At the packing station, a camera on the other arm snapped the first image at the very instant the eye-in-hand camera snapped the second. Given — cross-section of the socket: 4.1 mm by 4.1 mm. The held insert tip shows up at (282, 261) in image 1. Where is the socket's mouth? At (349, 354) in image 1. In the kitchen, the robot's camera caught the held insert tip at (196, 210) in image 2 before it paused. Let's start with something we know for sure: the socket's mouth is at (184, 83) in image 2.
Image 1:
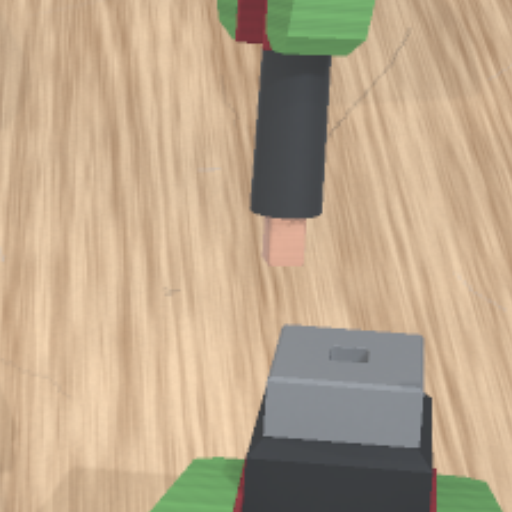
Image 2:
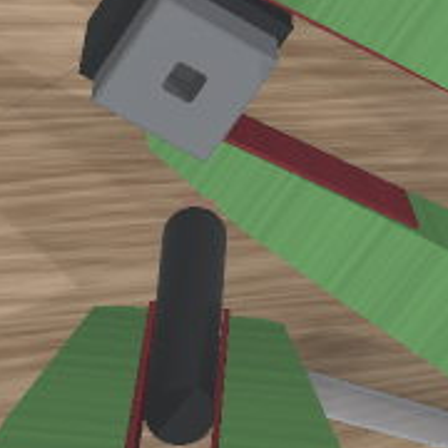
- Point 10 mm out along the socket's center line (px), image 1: (356, 263)
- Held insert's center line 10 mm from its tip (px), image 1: (289, 163)
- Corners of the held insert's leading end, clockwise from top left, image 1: (261, 256), (295, 256), (304, 266), (268, 266)
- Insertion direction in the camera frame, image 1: [-0.07, 0.99, 0.14]
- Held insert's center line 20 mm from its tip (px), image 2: (187, 320)
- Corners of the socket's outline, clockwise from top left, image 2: (178, 61), (208, 77), (190, 104), (159, 88)
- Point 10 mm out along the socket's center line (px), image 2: (182, 127)
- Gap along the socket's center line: 11.6 mm
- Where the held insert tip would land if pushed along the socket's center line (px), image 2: (197, 155)
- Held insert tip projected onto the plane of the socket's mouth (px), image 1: (275, 372)
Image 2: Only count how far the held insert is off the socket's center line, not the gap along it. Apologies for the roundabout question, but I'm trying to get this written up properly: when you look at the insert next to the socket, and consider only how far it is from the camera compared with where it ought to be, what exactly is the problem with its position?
It's too far from the camera
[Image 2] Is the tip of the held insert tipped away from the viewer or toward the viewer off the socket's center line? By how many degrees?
Away, 1°
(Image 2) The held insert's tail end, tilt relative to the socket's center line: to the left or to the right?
Left
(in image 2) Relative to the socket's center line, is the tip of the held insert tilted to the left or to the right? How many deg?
Right, 2°
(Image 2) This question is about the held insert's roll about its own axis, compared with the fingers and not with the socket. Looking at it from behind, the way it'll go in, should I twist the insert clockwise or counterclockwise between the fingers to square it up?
counterclockwise
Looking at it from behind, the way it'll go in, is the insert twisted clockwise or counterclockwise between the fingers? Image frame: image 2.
clockwise
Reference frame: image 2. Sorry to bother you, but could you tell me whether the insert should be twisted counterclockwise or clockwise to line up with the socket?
Clockwise
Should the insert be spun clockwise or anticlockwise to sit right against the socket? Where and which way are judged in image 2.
clockwise
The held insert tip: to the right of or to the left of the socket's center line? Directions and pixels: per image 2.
Right
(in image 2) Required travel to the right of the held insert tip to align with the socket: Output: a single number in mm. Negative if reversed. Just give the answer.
-1.8
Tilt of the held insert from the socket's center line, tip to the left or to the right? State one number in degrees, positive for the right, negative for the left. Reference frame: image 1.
0
